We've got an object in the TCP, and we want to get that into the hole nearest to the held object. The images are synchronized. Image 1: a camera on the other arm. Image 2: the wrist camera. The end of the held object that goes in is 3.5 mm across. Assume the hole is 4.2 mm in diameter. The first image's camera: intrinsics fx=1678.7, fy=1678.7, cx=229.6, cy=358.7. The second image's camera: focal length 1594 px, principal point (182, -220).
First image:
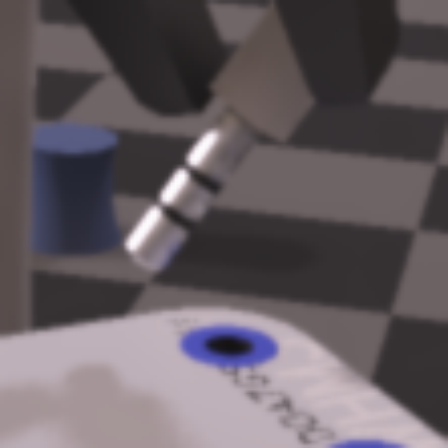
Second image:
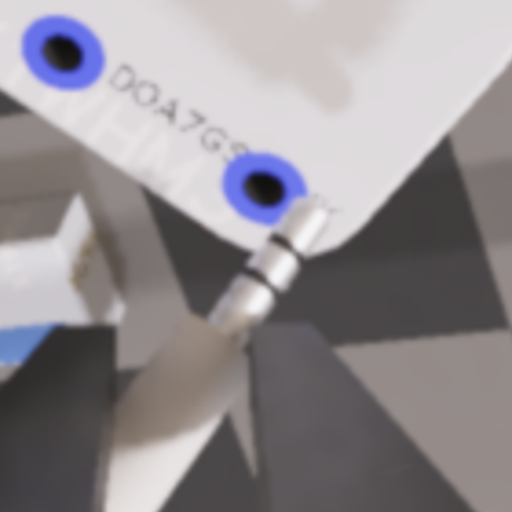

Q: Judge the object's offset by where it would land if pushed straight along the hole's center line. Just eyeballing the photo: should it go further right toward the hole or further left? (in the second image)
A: It should go further left.
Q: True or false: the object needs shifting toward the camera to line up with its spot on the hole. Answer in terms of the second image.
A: False
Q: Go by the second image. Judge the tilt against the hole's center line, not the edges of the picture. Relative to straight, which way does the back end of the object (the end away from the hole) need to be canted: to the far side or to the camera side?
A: Camera side
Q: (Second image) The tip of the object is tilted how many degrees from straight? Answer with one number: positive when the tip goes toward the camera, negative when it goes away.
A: +29°
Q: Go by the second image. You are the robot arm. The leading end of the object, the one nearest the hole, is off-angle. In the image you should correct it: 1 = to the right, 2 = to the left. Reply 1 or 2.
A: 2
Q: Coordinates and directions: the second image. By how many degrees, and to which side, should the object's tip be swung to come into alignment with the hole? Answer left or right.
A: 18 degrees, left
